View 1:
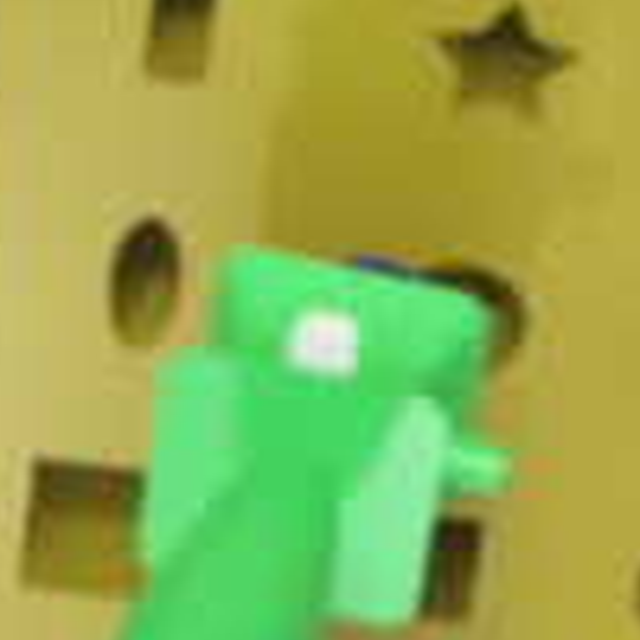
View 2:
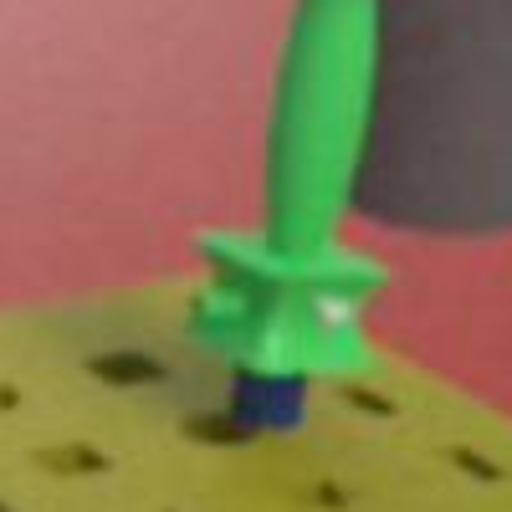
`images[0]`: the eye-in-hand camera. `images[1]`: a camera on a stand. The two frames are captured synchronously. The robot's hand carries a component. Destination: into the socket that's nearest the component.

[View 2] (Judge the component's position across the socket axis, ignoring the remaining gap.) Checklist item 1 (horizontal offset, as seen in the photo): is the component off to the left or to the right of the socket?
Right
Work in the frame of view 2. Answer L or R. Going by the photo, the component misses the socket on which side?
R
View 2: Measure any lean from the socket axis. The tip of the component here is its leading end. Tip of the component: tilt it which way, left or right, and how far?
6.3° to the right
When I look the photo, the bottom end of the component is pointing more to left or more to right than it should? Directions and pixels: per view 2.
left
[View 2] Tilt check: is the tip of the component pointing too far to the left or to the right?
left
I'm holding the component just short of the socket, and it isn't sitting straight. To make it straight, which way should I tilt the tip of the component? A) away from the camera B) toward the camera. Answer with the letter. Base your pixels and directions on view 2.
A
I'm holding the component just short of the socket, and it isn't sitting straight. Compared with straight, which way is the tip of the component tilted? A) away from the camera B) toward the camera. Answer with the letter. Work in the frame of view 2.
B
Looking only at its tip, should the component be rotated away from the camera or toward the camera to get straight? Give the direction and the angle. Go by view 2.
Away from the camera, 6.6°
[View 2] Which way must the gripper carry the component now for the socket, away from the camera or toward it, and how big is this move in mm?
Toward the camera, 2.0 mm.
